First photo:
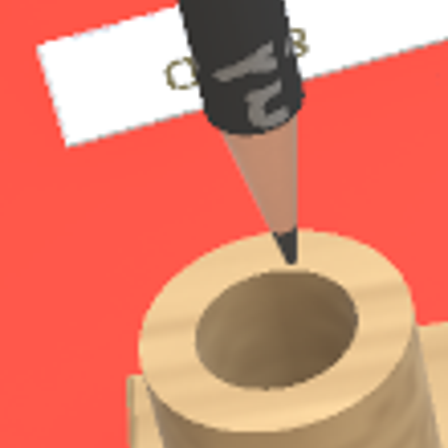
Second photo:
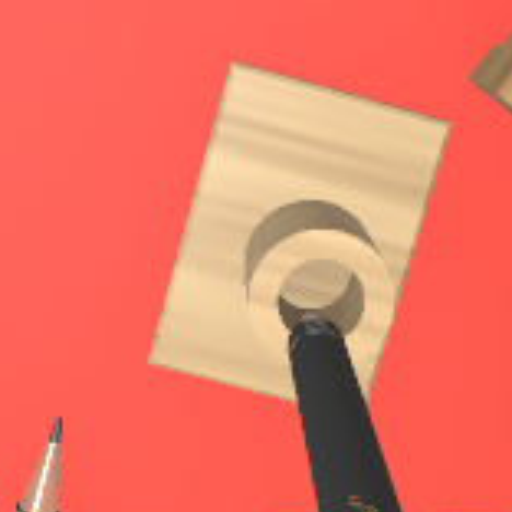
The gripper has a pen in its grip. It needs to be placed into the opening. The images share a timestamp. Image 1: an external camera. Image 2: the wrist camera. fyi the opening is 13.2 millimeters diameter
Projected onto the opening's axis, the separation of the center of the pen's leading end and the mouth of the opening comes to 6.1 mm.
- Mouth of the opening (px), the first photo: (276, 329)
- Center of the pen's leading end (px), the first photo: (291, 262)
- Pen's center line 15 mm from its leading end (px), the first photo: (260, 125)
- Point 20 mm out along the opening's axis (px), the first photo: (233, 150)
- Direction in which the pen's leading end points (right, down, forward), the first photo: [0.07, 0.73, 0.68]
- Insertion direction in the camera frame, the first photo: [0.07, 0.73, 0.68]
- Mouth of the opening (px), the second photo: (321, 301)
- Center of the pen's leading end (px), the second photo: (307, 313)
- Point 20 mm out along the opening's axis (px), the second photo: (331, 335)
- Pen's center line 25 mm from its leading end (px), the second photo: (319, 360)
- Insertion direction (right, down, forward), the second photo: [0.01, -0.18, 0.98]
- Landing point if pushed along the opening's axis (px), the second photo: (304, 303)
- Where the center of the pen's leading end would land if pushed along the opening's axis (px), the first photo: (303, 315)
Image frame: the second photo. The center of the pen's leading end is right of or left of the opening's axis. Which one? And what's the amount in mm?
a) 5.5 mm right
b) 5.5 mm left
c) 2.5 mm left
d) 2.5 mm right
c
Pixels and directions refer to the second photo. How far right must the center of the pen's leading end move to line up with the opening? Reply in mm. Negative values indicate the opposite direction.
+2.5
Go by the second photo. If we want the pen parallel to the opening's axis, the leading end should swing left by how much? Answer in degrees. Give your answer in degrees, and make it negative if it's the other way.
0
